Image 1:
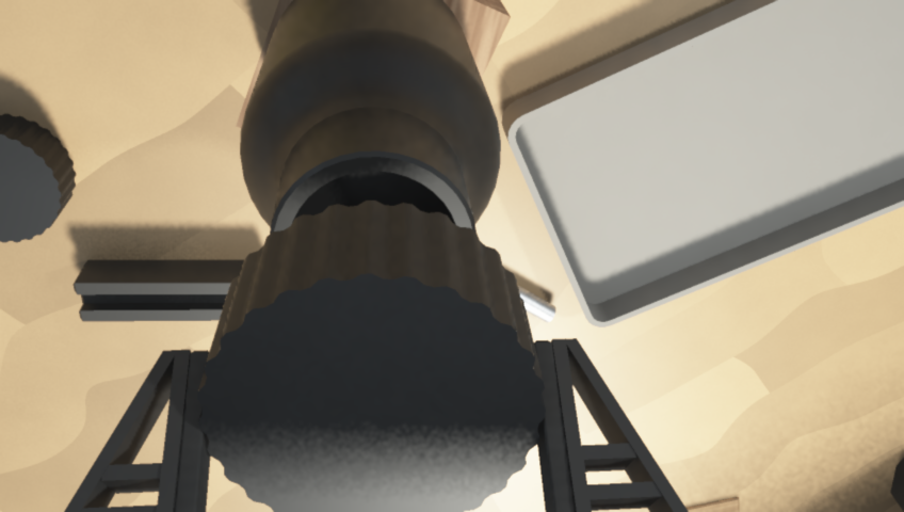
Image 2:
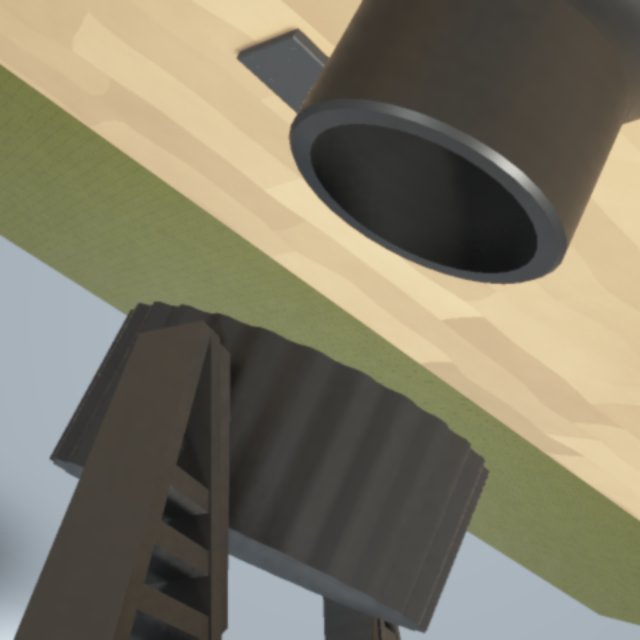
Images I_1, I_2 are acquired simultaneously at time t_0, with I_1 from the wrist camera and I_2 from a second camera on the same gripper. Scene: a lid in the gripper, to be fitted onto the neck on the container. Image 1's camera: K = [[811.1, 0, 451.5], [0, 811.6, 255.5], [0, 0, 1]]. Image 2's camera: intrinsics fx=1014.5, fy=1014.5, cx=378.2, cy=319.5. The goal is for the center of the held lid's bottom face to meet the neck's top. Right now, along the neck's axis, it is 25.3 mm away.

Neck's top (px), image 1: [374, 248]
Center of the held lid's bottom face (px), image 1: [376, 334]
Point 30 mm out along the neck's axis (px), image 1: [377, 365]
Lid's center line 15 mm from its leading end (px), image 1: [374, 412]
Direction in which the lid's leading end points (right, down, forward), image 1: [-0.06, -0.52, 0.85]
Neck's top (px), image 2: [421, 204]
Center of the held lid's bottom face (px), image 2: [307, 400]
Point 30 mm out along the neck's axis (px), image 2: [299, 445]
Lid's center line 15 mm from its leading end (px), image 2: [243, 536]
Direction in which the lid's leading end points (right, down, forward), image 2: [0.40, -0.87, 0.31]
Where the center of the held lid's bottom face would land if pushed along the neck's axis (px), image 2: [409, 201]
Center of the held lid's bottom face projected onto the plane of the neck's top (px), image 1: [374, 240]

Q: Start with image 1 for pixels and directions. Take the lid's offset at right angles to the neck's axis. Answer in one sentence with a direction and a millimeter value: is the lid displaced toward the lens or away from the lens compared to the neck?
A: It is displaced 1.5 mm toward the lens.

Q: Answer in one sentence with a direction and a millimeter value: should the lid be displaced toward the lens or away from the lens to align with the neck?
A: It should be displaced 1.5 mm away from the lens.

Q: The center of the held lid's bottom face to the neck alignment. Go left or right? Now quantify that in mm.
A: Left, 0.1 mm

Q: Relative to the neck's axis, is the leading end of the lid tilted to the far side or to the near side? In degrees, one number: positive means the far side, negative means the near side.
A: -1

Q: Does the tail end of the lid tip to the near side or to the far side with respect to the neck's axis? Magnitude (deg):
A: Far side, 1°

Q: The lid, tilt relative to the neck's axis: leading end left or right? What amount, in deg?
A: Right, 2°

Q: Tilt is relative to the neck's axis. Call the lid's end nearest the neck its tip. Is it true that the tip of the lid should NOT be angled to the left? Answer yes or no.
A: no

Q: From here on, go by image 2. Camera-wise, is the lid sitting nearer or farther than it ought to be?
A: farther

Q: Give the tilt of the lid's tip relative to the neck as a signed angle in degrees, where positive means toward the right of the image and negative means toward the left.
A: -2°

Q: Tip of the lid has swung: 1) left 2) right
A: 1

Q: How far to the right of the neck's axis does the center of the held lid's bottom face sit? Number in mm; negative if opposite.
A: -1.3

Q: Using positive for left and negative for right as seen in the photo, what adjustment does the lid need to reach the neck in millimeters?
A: -1.3 mm
